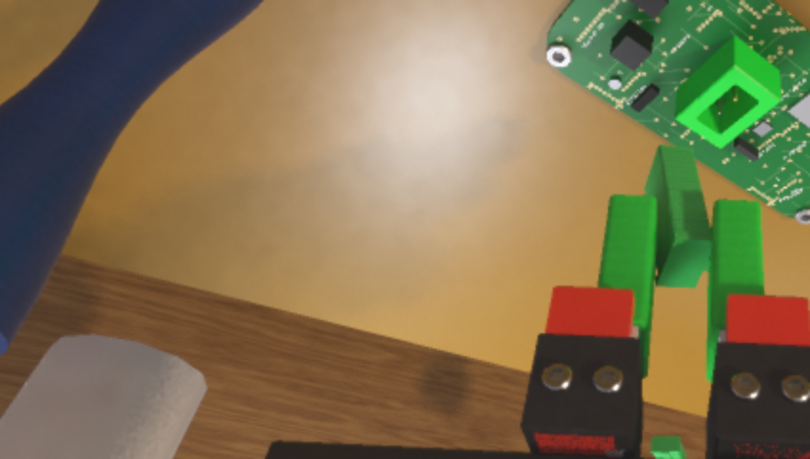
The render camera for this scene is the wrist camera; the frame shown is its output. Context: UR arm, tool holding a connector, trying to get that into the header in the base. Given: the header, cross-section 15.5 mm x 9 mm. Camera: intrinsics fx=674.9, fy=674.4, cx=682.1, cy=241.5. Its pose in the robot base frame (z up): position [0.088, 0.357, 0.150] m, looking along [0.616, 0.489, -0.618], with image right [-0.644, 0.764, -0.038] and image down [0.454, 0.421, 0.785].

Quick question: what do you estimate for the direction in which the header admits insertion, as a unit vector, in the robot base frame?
[0.00, 0.00, -1.00]
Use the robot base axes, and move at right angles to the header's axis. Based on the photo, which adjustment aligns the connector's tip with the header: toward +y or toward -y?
+y
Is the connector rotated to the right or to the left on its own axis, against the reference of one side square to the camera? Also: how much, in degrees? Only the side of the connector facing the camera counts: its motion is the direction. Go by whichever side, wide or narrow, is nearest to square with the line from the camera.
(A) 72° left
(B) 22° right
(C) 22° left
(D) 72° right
B
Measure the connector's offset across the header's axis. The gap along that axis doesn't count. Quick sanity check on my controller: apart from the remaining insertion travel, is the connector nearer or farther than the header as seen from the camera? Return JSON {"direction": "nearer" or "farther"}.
{"direction": "nearer"}
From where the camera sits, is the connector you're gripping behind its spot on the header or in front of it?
In front
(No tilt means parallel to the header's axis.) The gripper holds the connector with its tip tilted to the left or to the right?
The tip is tilted to the left.
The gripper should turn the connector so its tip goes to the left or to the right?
So the tip goes to the right.
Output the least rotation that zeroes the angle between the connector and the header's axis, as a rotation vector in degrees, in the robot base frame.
[8, 7, 0]
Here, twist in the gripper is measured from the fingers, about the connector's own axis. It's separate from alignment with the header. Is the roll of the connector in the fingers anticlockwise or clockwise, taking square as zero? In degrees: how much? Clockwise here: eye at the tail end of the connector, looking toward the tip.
14° clockwise
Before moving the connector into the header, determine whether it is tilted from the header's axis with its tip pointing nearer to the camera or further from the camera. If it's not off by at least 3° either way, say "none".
none
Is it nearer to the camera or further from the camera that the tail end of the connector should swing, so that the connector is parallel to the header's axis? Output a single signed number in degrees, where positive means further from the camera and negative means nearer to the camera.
+1
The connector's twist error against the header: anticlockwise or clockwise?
The twist error is anticlockwise.
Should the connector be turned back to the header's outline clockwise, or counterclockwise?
clockwise
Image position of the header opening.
(727, 110)
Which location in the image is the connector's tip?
(667, 168)
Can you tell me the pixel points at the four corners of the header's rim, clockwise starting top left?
(694, 118), (735, 83), (760, 102), (719, 135)
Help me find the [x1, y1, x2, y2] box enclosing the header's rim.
[694, 83, 760, 135]
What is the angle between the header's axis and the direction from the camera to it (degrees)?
41
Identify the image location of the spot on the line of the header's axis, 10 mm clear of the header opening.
(727, 137)
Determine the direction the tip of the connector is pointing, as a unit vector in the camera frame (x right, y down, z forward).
[-0.14, -0.77, 0.62]
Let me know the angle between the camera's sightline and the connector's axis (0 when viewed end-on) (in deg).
45
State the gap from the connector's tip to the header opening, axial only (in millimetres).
22.8
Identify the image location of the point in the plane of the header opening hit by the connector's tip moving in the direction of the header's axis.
(672, 105)
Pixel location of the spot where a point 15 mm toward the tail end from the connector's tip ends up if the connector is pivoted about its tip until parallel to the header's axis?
(664, 216)
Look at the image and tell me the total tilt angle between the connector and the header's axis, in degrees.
10
